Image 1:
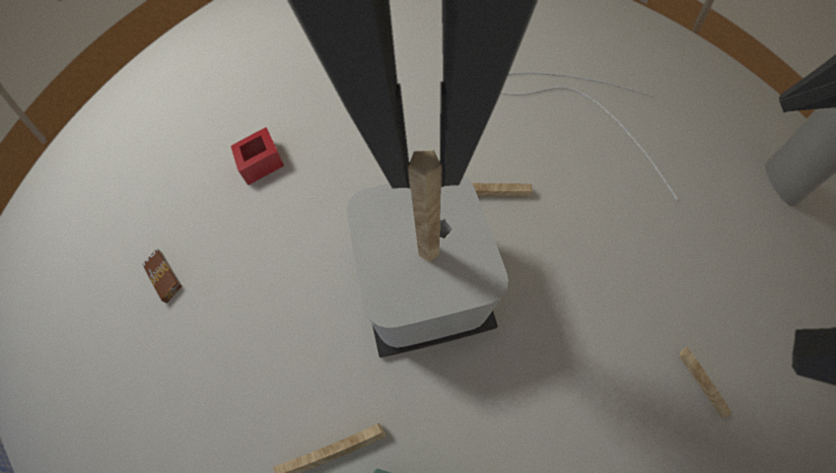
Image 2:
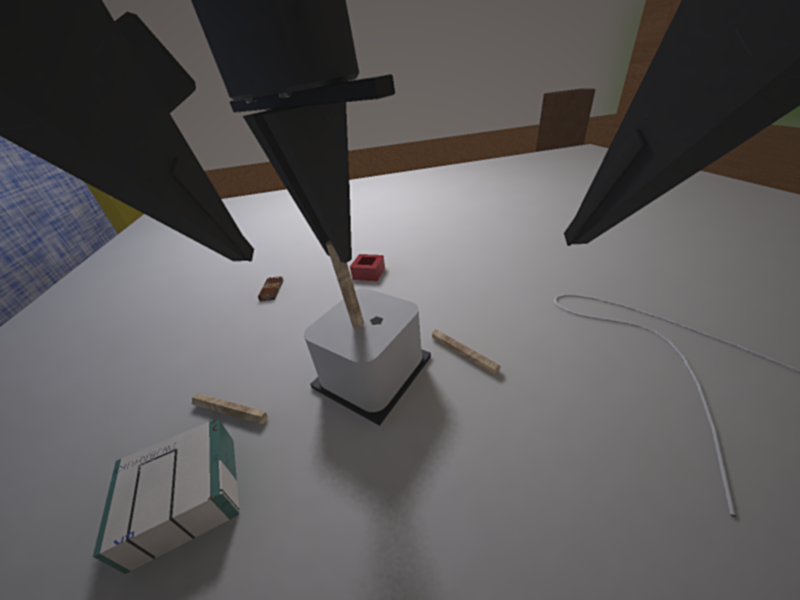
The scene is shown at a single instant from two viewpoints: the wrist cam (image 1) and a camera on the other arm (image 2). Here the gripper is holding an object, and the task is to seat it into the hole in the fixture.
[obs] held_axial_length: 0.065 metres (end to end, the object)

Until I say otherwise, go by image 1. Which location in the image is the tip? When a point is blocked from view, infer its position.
(428, 252)
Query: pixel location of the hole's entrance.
(441, 228)
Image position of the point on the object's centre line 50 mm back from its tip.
(425, 190)
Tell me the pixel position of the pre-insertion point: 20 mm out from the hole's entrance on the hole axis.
(443, 204)
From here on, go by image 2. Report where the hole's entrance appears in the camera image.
(376, 320)
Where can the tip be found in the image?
(358, 325)
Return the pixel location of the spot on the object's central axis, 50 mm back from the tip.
(339, 264)
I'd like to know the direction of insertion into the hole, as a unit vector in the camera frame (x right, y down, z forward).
[0.09, 0.81, 0.58]
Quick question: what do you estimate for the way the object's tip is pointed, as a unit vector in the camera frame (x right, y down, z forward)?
[0.15, 0.80, 0.59]
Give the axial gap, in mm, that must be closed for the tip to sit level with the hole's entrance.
0 mm
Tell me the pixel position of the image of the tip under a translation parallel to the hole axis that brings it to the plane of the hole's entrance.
(358, 325)
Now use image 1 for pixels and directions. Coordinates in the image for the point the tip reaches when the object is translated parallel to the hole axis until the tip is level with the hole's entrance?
(428, 253)
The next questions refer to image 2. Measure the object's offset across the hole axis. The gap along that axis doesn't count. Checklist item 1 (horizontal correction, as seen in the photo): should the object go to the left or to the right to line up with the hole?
Right
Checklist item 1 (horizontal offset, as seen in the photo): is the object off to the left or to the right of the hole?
Left
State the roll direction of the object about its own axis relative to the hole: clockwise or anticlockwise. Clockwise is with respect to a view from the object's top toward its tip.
clockwise
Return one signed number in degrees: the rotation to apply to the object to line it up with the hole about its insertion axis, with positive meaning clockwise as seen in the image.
-12.1
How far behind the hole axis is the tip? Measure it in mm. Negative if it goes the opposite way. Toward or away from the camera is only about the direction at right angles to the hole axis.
-1
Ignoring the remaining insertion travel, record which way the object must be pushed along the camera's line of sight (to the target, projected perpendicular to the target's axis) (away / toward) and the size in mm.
Away, 1 mm
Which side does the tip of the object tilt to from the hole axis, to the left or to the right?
right
